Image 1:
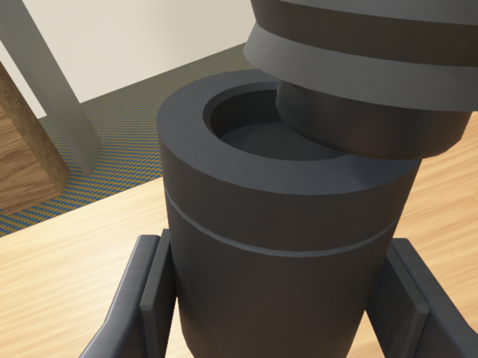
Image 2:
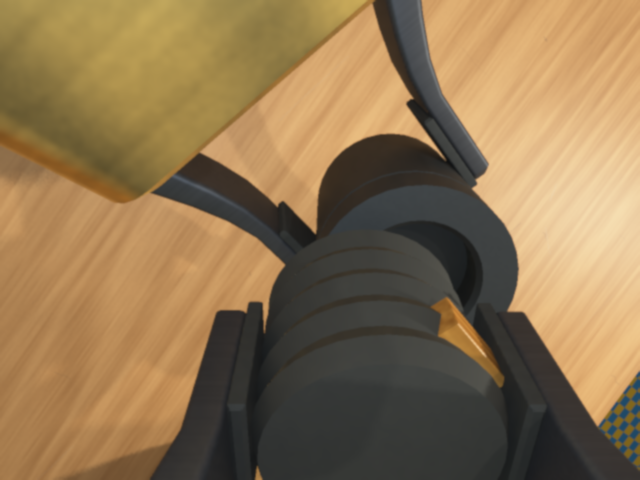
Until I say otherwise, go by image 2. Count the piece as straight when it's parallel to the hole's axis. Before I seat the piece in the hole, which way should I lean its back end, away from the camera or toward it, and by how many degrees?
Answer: Toward the camera, by 4 degrees.

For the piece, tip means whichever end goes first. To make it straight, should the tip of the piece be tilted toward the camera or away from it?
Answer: The tip should be tilted 4° away from the camera.

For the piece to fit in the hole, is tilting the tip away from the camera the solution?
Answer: Yes

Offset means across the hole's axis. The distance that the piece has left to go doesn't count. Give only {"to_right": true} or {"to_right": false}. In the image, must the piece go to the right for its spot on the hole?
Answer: {"to_right": true}

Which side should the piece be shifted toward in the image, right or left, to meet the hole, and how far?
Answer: Right, 8.4 mm

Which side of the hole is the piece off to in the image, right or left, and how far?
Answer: Left, 8.4 mm

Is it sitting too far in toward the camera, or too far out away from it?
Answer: Too far in toward the camera

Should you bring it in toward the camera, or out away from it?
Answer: Out away from it

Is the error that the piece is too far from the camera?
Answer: No
